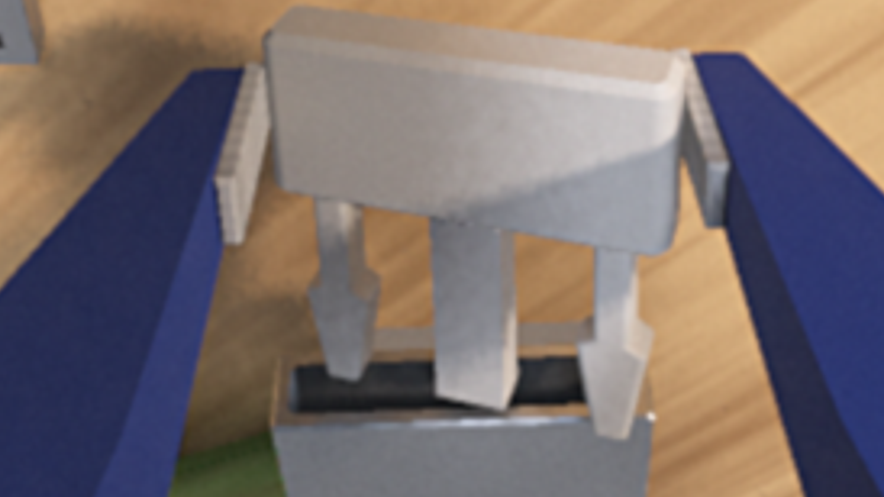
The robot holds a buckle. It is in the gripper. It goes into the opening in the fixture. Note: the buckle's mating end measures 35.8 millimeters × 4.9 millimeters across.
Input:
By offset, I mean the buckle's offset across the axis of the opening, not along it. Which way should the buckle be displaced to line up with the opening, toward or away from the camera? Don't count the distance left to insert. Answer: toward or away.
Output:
away
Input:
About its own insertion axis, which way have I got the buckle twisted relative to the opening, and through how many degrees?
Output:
Clockwise, through 19 degrees.
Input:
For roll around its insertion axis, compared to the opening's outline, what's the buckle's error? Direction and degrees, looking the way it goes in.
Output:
Clockwise 19°
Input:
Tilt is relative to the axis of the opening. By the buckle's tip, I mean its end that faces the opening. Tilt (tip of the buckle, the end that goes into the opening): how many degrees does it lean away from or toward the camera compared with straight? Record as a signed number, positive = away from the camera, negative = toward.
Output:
-15°
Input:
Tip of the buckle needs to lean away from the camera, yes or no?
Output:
Yes
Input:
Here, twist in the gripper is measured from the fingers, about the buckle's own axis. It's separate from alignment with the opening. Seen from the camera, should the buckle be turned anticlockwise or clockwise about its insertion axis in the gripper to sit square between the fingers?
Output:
Anticlockwise
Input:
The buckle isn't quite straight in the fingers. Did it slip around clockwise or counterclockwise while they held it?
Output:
It slipped around clockwise, 19 degrees.
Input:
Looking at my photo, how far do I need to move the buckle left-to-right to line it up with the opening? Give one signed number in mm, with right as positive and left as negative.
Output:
-1.7 mm
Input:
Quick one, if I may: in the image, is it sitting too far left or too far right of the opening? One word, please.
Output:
right
